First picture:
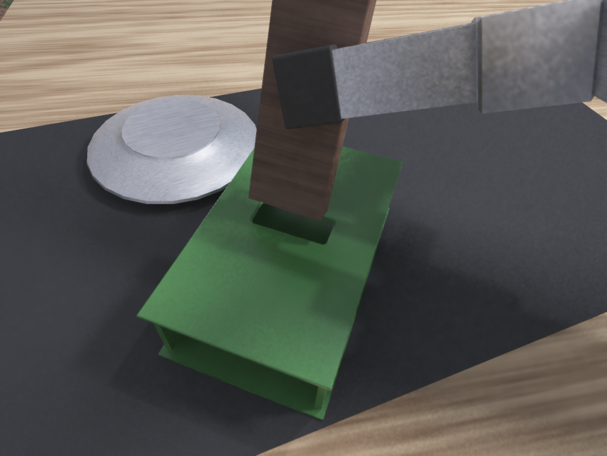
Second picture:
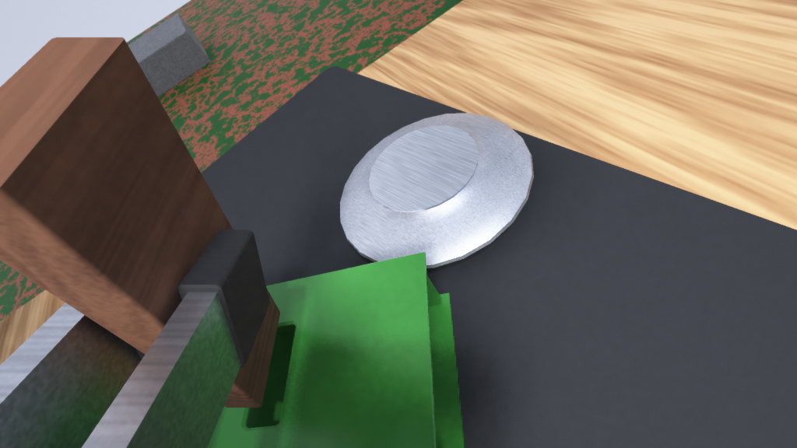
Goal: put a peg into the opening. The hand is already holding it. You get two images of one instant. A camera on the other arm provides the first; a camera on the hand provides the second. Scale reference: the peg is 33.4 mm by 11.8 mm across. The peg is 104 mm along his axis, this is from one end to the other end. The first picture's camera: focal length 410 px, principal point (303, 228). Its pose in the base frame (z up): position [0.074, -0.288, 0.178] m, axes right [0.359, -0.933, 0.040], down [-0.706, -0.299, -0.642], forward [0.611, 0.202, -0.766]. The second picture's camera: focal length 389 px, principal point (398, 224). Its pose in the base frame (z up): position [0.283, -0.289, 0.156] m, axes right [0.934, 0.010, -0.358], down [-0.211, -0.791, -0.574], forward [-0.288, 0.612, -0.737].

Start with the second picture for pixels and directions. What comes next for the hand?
Tilt the peg's back end 8° toward the bottom of the picture and 19° to the far side, pivoting on its tip. Shift the peg 2.4 mm toward the bottom of the picture and 0.9 mm to the near side. Then push it straight in.
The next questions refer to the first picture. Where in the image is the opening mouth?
(293, 221)
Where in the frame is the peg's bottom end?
(288, 204)
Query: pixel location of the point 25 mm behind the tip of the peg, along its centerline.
(297, 149)
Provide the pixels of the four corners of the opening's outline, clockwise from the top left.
(263, 200), (335, 221), (325, 244), (250, 221)
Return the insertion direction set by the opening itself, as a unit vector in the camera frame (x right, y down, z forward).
[-0.04, 0.64, 0.77]
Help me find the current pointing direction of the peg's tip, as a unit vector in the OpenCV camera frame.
[-0.17, 0.85, 0.50]
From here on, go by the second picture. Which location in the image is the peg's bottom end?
(254, 355)
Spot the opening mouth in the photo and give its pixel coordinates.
(270, 371)
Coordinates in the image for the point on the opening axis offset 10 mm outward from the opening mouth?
(253, 363)
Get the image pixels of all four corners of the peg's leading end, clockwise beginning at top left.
(249, 310), (280, 310), (261, 407), (225, 407)
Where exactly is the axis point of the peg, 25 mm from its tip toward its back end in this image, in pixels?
(230, 327)
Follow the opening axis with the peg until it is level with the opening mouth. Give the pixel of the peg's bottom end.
(272, 364)
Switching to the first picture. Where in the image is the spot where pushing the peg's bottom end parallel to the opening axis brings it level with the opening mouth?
(288, 219)
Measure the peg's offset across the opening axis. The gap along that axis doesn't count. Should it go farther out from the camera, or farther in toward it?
Farther in toward the camera, 1.1 mm.
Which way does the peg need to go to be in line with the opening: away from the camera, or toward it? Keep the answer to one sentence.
It needs to go toward the camera.
